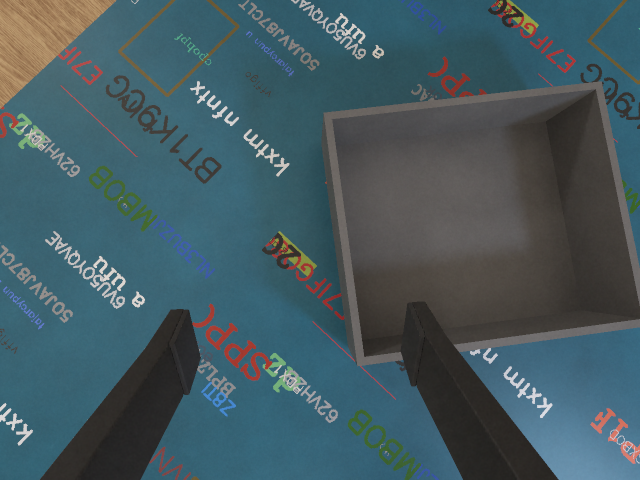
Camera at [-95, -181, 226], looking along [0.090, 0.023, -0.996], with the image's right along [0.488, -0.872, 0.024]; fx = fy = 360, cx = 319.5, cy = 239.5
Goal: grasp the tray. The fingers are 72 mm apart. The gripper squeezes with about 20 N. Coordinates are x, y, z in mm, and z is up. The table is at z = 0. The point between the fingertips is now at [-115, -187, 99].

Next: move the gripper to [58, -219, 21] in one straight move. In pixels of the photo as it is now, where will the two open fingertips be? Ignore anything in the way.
[431, 81] and [549, 79]

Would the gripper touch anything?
Yes.
